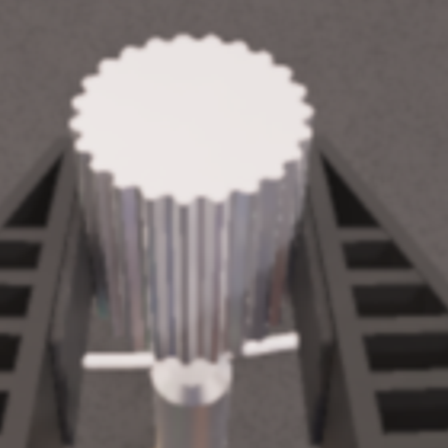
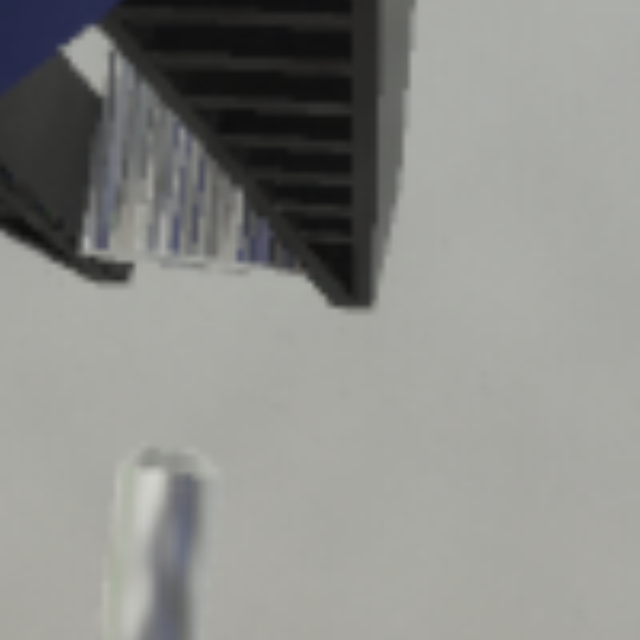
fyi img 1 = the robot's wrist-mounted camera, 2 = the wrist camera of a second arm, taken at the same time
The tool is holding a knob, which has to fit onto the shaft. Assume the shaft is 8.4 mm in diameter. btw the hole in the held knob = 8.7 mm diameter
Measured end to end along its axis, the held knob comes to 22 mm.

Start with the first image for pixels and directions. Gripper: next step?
It's lined up and straight, so guide it straight on.
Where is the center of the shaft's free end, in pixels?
[191, 364]
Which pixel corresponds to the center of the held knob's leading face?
[191, 282]
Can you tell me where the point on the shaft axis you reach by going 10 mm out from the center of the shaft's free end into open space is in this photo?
[191, 311]
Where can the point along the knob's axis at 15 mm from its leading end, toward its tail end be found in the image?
[191, 174]
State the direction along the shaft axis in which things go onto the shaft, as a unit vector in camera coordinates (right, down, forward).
[0.00, 0.74, 0.68]
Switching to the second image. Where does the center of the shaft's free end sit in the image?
[173, 450]
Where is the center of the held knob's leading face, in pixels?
[196, 265]
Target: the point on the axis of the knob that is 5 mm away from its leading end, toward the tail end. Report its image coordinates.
[204, 203]
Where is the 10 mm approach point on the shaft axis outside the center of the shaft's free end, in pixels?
[188, 325]
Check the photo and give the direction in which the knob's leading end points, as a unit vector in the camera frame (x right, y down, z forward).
[-0.12, 0.99, -0.01]
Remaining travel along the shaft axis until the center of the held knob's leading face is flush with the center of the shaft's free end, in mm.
14.8 mm
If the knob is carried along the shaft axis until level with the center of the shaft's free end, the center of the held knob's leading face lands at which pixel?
[173, 450]
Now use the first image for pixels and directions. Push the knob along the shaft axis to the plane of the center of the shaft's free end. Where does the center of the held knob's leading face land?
[191, 364]
